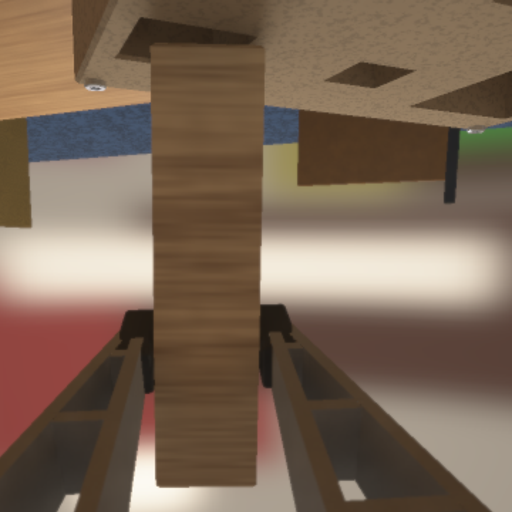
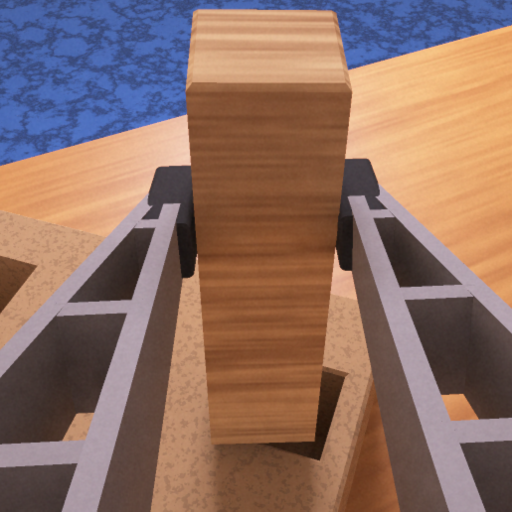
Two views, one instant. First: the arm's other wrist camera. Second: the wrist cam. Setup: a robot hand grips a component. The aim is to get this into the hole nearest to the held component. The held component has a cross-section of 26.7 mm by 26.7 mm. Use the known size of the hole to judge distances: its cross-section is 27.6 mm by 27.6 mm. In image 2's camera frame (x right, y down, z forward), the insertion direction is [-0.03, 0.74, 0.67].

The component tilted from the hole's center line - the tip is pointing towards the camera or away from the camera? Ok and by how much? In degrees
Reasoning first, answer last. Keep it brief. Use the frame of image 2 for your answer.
If it were straight, the component would be seen about 33° from end-on
It's seen about 33° from end-on
Its back end leans 33 - 33 = 0°
Answer: 0 degrees
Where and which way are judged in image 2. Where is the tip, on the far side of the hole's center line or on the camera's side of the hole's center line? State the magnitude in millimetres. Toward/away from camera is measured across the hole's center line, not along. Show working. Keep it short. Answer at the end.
Image 2: tip at (261, 400), hole at (285, 401)
Image 1: tip at (208, 61), hole at (181, 48)
Let g be the gap along the axis, d the offset away from image 2's camera, and s the offset to the right in image 2
s ≈ -6.6 mm
In image 2 it looks -0.1 mm out along the axis: 0.54 g + 0.84 d + 0.02 s = -0.1
In image 1 it looks 2.9 mm out along the axis: 0.95 g + 0.32 d = 2.9
Solving: g = 3.9 mm, d = -2.5 mm
Answer: 2.5 mm to the camera's side
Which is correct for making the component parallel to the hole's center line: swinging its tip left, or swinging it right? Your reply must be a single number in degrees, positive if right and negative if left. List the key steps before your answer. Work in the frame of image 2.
Tip at (261, 400)
50 mm back along its center line: (263, 277)
If it were straight, that would be at (262, 277)
The difference has a component of 0.8 px right
At about 4.4 px/mm, that's 0.8 / 4.4 = 0.2 mm
Its back end leans asin(0.2 / 50) = 0° that way
Answer: 0
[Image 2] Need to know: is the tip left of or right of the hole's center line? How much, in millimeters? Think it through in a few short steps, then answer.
Tip at (261, 400), hole at (285, 401)
Gap along the axis ≈ 3.8 mm
Pushed straight in, it lands at (261, 408)
Its miss has a component of 23.8 px left
Scale that way ≈ 3.59 px/mm
Offset = 23.8 / 3.59 = 6.6 mm
Answer: 6.6 mm left
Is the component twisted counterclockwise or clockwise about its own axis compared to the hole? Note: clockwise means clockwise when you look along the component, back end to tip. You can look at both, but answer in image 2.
Counterclockwise
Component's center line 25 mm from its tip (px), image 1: (207, 163)
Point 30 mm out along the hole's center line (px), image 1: (182, 168)
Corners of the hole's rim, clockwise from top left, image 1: (141, 19), (252, 37), (213, 70), (118, 57)
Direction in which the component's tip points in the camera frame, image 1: [0.01, -0.99, -0.16]
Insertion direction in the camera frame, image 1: [0.01, -0.99, -0.17]
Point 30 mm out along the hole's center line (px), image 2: (288, 334)
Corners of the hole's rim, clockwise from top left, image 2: (255, 350), (345, 375), (320, 459), (221, 429)
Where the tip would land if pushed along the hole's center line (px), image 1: (208, 45)
